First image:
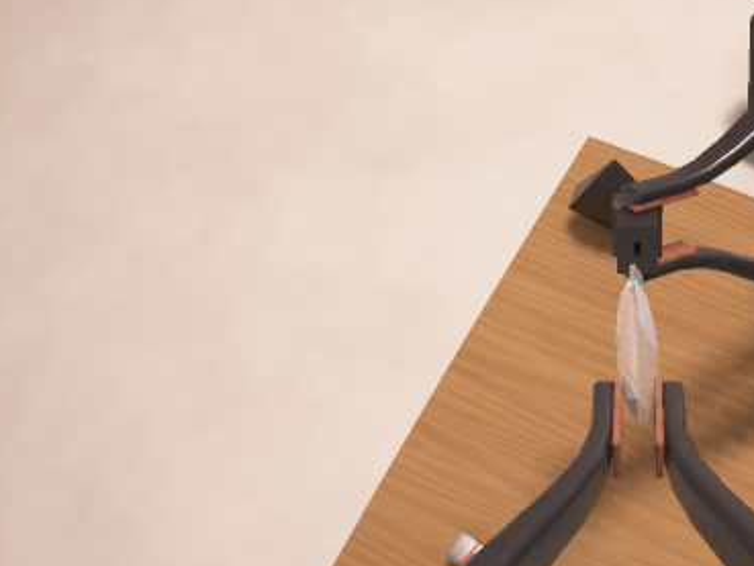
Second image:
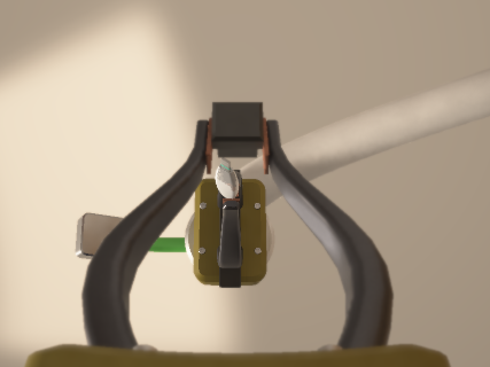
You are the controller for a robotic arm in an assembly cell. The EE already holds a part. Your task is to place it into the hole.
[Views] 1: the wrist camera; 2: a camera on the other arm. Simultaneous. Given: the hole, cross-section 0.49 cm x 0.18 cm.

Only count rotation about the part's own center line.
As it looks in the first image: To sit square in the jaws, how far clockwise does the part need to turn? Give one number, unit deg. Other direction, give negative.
+32
